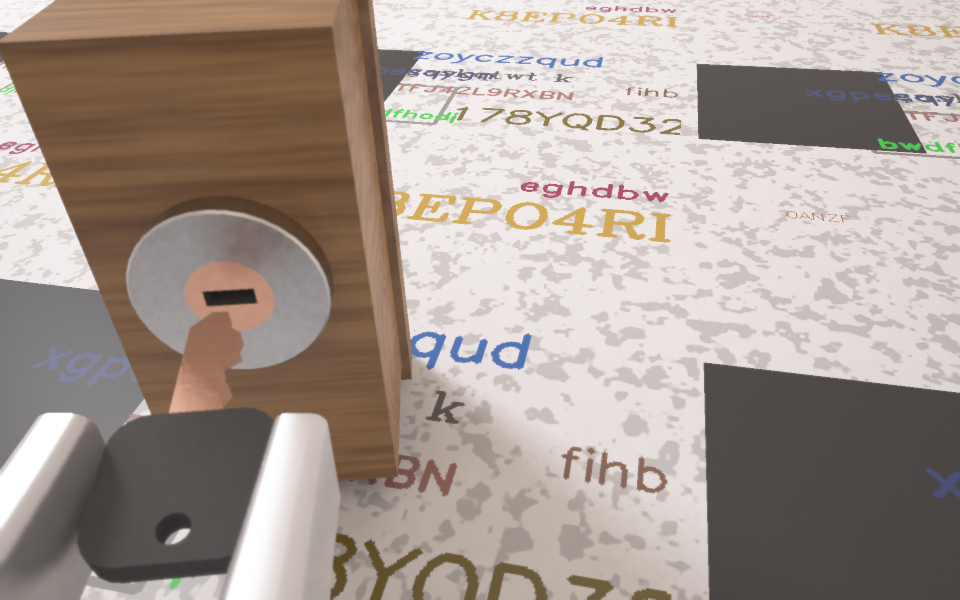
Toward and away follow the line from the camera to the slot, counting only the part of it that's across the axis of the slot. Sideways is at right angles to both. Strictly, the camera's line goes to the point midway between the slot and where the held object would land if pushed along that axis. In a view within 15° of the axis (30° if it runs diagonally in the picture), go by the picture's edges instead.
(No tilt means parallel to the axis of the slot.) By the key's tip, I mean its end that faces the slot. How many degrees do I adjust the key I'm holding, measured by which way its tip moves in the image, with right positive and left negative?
5°
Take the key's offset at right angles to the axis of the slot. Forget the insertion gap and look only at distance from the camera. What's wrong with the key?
Too close to the camera.
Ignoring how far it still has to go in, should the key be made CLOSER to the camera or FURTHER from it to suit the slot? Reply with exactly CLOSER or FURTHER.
FURTHER
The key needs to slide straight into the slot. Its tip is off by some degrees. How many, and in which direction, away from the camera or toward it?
5 degrees, toward the camera.
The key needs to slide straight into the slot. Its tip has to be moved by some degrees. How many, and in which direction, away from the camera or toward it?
5 degrees, away from the camera.
